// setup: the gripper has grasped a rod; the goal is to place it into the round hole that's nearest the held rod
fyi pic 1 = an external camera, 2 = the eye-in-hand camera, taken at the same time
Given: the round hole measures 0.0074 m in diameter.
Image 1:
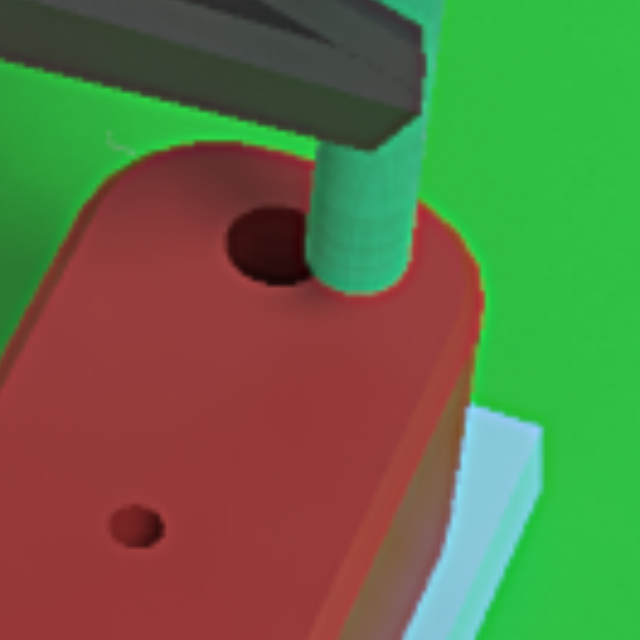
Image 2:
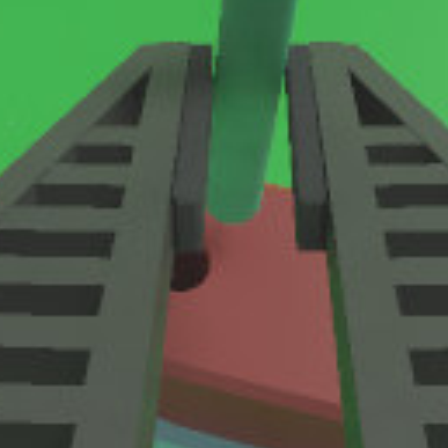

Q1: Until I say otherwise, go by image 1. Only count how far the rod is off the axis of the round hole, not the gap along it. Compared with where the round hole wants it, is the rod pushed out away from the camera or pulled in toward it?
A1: Pulled in
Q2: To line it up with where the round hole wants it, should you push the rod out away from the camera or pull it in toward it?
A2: Push out
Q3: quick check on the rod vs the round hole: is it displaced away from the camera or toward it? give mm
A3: toward the camera, 7 mm
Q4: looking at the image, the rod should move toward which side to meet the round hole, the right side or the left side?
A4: the left side
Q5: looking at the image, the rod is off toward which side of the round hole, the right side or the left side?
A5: the right side
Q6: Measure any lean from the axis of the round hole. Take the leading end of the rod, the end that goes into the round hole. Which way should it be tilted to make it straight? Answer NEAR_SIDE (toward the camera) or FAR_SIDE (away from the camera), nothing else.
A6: NEAR_SIDE
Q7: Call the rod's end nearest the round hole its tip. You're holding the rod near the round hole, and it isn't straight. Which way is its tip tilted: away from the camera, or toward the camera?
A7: away
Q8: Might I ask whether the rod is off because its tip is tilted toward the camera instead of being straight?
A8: No
